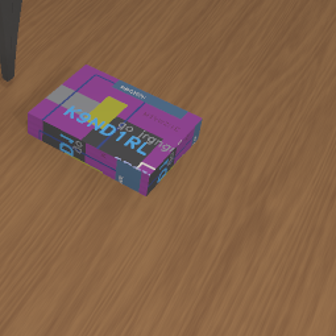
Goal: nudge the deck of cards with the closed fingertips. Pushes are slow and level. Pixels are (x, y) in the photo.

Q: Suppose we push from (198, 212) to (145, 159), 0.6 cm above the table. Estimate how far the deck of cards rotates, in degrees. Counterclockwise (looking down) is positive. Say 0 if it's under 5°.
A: 0
